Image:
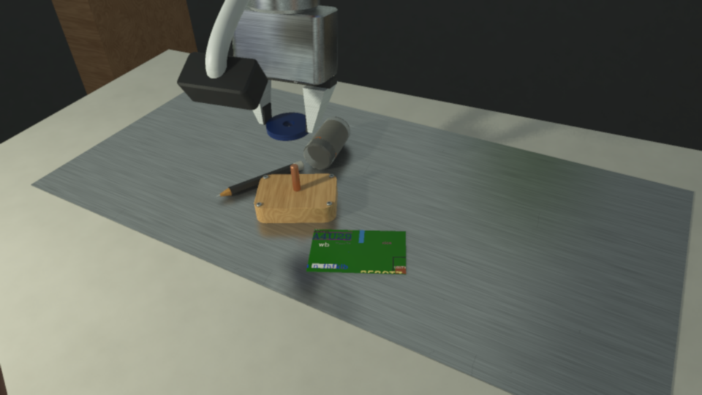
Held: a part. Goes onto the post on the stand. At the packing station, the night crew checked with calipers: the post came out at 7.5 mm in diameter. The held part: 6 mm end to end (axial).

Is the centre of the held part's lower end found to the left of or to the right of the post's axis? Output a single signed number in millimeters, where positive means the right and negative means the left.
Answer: 0

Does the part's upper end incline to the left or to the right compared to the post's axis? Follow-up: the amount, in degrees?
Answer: right, 0.1 degrees

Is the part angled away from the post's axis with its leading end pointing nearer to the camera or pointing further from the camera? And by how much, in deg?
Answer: nearer, 0.1 degrees
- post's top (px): (294, 165)
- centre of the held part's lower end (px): (289, 129)
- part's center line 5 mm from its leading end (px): (288, 124)
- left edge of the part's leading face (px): (266, 131)
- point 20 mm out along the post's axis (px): (291, 147)
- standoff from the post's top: 40 mm
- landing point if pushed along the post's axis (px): (293, 165)
